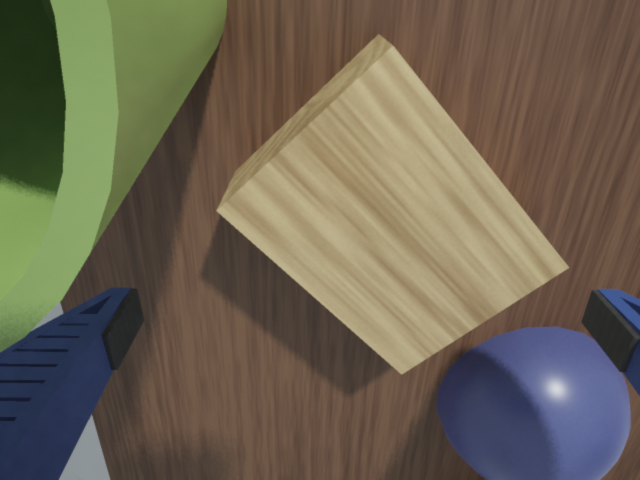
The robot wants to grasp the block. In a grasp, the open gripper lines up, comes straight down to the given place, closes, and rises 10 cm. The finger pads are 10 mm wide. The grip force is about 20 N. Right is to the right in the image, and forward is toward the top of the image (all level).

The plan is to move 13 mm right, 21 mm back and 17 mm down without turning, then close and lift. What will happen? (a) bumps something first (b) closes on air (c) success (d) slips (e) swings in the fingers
d

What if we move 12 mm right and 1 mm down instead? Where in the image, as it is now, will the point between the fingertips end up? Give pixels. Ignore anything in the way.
(412, 302)

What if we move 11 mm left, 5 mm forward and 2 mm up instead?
(317, 293)
